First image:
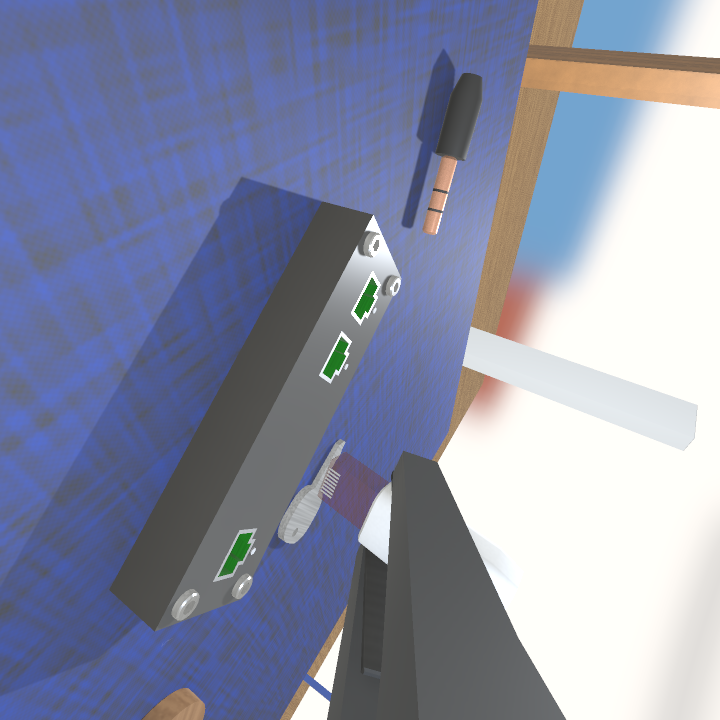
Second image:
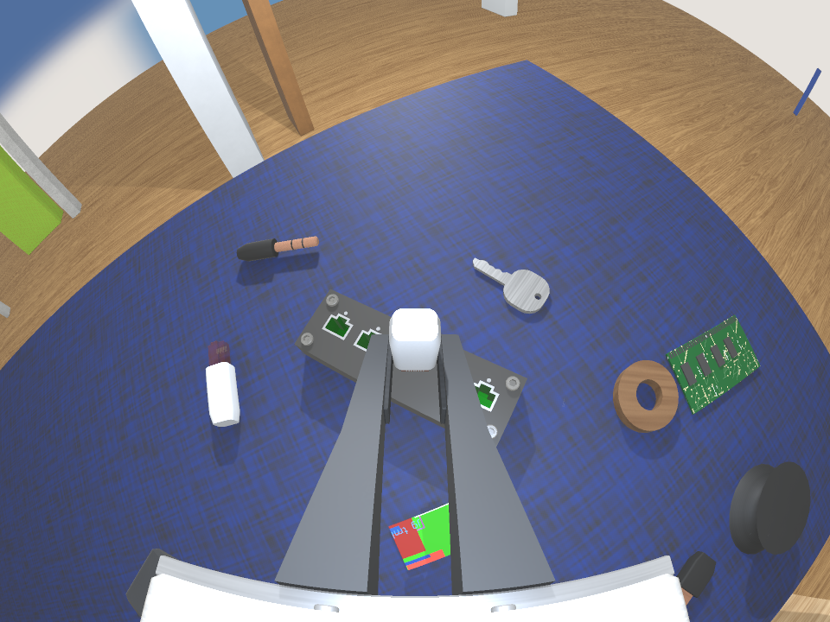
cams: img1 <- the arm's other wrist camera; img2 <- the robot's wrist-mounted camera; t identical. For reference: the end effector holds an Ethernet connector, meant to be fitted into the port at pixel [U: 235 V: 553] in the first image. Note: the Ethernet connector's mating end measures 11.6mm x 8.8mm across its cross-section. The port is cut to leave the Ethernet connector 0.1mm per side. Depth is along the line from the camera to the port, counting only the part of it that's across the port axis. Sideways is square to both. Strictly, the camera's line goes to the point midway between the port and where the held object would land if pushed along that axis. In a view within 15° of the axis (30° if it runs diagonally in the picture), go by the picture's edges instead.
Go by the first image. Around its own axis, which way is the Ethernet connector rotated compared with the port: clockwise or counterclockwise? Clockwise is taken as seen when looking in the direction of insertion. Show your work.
Across its leading end, its midline runs from [324, 490] to [338, 455]
Matched to the port, that would run from [318, 492] to [343, 454]
So it's rolled about 28° counterclockwise
Final answer: Counterclockwise

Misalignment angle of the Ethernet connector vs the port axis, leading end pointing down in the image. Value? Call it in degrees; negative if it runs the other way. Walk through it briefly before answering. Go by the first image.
Leading end at [330, 473]
30 mm back along its center line: [430, 546]
If it were straight, that would be at [437, 533]
The difference has a component of 15.2 px down in the image
At about 4.48 px/mm, that's 15.2 / 4.48 = 3.4 mm
Its rear end leans asin(3.4 / 30) = 7° that way, so its leading end points up in the image
Final answer: -7

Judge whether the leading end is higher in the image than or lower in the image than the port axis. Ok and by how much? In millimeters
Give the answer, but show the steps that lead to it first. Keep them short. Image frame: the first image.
Leading end at [330, 473], port at [235, 553]
Gap along the axis ≈ 15.3 mm
Pushed straight in, it lands at [284, 447]
Its miss has a component of 116.0 px up in the image
Scale that way ≈ 3.98 px/mm
Offset = 116.0 / 3.98 = 29.1 mm
Final answer: 29.1 mm higher
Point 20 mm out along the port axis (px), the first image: [294, 596]
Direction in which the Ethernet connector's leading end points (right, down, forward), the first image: [-0.79, -0.46, 0.41]
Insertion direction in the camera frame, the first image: [-0.85, -0.36, 0.39]
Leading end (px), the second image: [415, 364]
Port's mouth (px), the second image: [481, 396]
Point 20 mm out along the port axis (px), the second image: [484, 385]
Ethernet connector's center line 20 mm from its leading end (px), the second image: [415, 351]
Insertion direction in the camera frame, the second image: [0.10, 0.43, 0.90]
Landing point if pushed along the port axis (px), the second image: [418, 373]

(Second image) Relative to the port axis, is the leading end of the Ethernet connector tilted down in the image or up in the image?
Up

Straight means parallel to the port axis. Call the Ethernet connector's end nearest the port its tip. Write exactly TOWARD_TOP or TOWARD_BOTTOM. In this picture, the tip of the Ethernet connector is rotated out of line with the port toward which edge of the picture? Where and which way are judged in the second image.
TOWARD_TOP

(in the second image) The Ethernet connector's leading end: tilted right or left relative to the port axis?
Left
